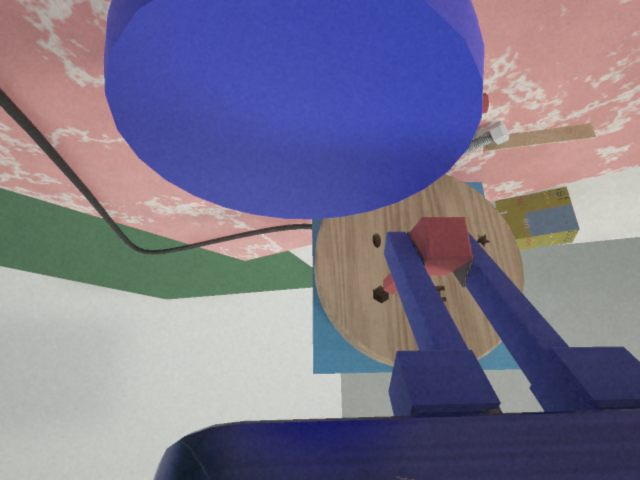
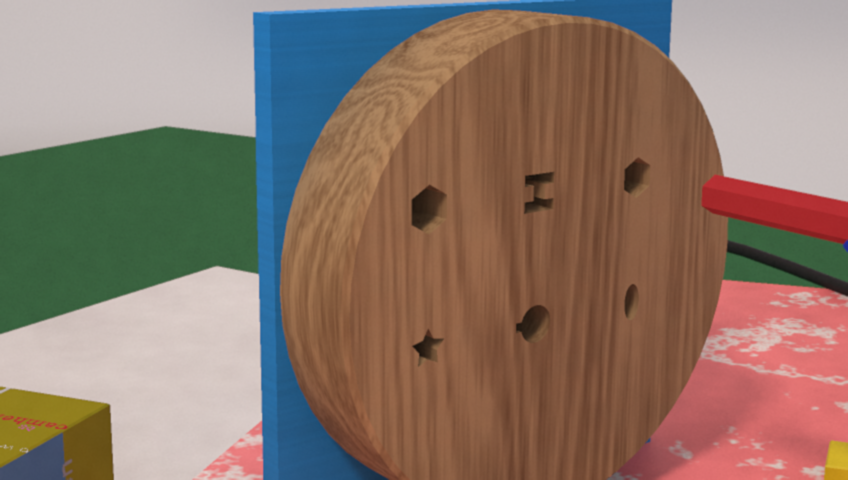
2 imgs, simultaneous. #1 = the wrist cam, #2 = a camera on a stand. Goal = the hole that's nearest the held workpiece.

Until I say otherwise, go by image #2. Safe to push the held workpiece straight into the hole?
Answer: Yes. It's lined up and straight, so guide it straight in.

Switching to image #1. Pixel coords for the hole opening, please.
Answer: [380, 294]

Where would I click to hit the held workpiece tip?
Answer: [391, 285]

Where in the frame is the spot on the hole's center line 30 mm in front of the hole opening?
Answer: [391, 285]

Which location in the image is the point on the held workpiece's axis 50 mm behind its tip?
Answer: [417, 262]

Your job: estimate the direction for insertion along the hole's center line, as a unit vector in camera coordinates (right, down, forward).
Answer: [-0.05, 0.34, 0.94]

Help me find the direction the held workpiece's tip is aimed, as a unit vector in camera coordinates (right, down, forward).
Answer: [-0.05, 0.34, 0.94]

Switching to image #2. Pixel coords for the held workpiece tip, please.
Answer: [712, 193]

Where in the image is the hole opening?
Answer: [637, 177]

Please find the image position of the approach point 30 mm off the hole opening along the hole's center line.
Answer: [712, 194]

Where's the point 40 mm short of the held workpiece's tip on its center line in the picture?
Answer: [827, 218]

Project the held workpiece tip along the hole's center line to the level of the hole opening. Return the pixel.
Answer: [637, 177]

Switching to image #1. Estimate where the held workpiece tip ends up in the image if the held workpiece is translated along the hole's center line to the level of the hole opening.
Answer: [380, 294]
